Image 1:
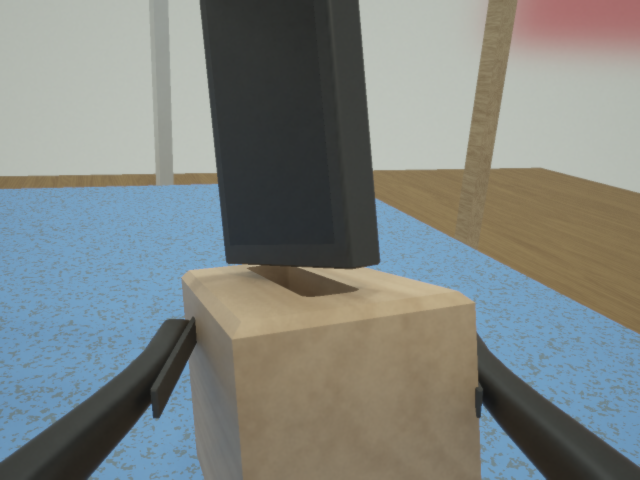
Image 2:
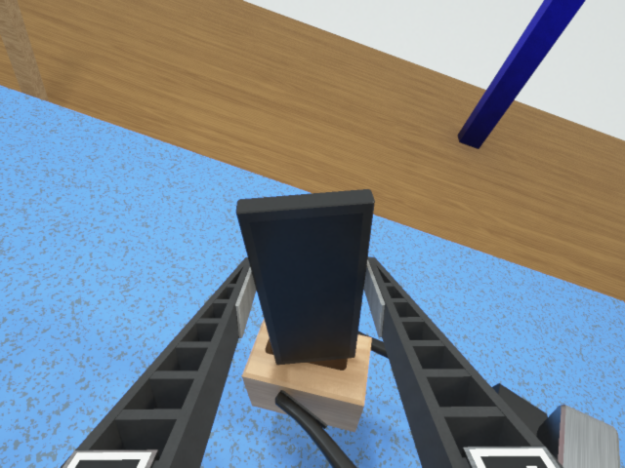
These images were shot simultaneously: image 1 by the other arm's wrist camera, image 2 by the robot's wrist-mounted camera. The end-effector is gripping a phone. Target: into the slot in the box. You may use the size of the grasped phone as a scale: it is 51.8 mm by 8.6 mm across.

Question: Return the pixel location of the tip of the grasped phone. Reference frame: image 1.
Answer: (292, 264)

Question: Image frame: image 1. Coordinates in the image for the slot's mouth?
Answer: (293, 276)

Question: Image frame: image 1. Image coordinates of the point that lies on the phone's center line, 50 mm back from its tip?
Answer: (272, 46)

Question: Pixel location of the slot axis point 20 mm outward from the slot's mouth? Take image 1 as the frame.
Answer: (288, 196)

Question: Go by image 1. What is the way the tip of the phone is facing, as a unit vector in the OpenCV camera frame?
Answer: [0.09, 0.99, 0.07]

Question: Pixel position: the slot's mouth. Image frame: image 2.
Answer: (306, 353)

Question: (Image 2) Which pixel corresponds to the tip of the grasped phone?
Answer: (315, 355)

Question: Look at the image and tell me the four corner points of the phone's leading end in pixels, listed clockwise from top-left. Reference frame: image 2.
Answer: (276, 353), (352, 346), (354, 357), (276, 364)

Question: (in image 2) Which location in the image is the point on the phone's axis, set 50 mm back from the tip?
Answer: (312, 314)

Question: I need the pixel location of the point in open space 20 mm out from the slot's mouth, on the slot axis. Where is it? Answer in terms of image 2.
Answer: (306, 338)

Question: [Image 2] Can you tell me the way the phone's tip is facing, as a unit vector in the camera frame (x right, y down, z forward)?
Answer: [0.04, 0.71, 0.70]

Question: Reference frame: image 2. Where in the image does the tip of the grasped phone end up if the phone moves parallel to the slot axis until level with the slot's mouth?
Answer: (315, 358)

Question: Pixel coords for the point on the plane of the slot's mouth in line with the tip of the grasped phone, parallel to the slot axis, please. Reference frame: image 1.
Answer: (293, 281)

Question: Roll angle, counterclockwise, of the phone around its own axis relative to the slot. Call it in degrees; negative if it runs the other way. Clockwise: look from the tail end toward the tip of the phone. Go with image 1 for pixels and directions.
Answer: 18

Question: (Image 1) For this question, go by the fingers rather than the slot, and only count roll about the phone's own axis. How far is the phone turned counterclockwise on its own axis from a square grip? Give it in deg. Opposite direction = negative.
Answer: 4

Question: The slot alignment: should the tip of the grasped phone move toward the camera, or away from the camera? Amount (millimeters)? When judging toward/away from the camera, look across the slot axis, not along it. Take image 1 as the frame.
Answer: Away, 7.0 mm

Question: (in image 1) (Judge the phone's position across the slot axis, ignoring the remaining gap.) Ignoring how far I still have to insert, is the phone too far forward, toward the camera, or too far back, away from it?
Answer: It's too far forward.

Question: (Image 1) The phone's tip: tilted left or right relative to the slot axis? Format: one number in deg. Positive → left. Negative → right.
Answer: -1

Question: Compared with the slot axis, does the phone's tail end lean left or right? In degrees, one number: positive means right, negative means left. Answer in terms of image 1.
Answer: -1

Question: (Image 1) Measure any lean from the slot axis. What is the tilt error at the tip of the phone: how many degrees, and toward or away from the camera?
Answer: 2° toward the camera

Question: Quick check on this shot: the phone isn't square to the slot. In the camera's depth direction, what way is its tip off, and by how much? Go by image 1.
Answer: Toward the camera, 2°

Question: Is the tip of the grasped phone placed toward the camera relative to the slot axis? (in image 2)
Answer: Yes

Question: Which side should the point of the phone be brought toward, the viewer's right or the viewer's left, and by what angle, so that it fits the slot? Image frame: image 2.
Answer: The viewer's left, 2°

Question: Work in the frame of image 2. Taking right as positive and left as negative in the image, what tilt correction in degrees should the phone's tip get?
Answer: -2°
